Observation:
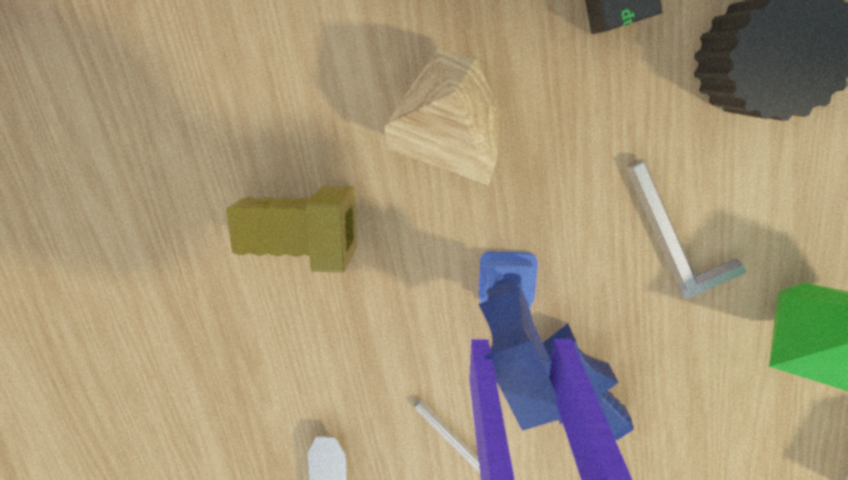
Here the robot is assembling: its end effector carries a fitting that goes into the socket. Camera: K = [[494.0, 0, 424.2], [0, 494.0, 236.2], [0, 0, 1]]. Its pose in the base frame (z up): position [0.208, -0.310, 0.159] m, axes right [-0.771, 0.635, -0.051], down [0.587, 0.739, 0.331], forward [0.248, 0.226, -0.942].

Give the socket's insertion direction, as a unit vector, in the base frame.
[0.00, 0.00, -1.00]
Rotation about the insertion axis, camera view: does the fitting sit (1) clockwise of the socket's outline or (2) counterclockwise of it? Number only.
2
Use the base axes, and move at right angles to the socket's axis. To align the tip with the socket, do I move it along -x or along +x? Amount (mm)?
-x, 1.2 mm
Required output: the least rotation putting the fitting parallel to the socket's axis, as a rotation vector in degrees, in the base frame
[5, -3, 0]
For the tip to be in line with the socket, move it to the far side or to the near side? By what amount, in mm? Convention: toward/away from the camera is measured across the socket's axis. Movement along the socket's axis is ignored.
Far side, 0.4 mm
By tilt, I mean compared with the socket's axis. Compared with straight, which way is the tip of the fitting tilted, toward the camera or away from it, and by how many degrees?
Toward the camera, 6°
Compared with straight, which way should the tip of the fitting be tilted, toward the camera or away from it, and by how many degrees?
Away from the camera, 6°
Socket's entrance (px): (509, 288)
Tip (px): (505, 290)
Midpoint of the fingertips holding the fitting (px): (518, 357)
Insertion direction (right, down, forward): [0.05, -0.33, 0.94]
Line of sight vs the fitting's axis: 33 degrees
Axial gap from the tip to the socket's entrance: 1.9 mm
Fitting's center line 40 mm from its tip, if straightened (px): (522, 359)
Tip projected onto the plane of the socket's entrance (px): (505, 287)
